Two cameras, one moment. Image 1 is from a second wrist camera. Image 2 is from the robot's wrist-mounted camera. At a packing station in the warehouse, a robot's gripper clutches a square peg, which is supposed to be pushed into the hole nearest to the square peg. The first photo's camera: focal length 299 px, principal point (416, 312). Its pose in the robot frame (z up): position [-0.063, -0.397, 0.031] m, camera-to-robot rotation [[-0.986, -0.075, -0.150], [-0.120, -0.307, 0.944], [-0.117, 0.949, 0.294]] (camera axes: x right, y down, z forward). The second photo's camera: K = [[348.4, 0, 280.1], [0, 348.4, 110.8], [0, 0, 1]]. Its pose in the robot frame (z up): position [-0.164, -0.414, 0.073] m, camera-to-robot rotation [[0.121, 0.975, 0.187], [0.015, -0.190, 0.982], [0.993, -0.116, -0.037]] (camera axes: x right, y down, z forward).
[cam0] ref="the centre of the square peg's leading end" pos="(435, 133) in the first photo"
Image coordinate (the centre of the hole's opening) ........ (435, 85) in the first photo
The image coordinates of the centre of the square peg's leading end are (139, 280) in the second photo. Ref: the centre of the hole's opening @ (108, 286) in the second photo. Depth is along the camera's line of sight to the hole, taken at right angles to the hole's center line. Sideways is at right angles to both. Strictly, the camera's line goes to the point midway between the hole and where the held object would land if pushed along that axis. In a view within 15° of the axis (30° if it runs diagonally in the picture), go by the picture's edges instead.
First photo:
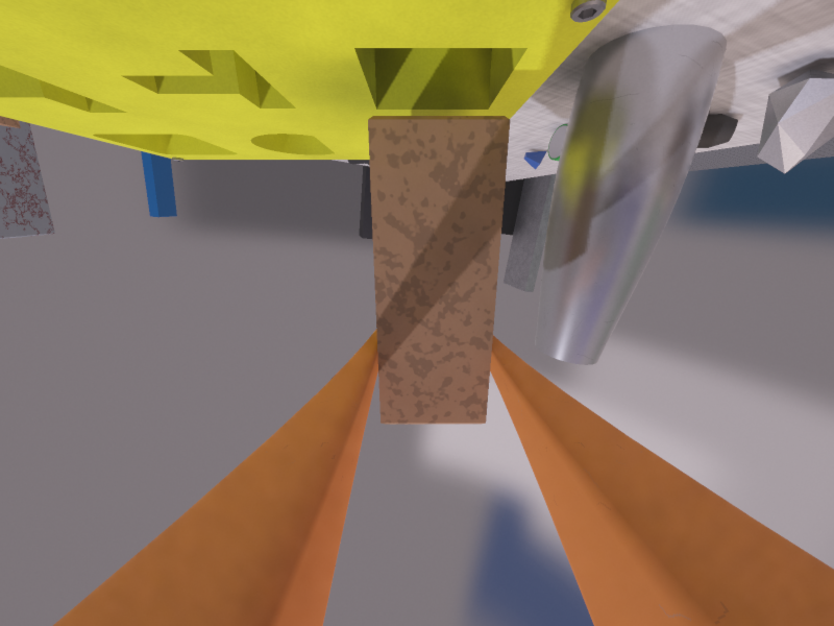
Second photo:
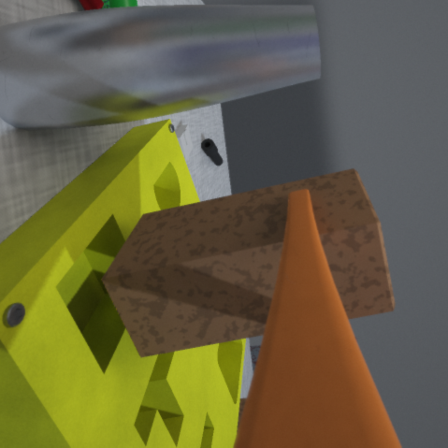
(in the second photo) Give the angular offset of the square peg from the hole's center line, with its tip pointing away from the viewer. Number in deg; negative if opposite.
0
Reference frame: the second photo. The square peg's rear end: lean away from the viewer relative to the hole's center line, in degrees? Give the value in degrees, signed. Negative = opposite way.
0
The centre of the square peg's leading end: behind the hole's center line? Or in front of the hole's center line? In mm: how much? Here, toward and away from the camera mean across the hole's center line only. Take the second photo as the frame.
0.0 mm
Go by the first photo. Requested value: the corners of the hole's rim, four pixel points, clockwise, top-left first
(354, 48), (527, 48), (488, 109), (376, 109)
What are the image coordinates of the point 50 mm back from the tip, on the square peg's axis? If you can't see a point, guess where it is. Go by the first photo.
(432, 289)
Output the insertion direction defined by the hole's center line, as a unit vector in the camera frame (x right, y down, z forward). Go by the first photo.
[0.00, -0.96, -0.30]
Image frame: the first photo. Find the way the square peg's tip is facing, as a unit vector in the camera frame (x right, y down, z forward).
[0.00, -0.96, -0.30]
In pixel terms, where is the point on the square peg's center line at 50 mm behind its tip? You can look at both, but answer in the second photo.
(260, 255)
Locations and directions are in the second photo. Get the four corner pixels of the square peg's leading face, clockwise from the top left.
(140, 218), (167, 280), (137, 352), (101, 279)
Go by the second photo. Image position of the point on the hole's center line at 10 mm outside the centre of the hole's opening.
(132, 281)
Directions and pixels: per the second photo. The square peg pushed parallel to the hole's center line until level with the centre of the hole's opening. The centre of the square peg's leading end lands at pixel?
(108, 286)
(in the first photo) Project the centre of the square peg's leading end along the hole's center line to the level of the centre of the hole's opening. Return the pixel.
(435, 85)
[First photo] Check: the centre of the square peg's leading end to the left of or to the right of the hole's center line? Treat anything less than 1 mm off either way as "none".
none
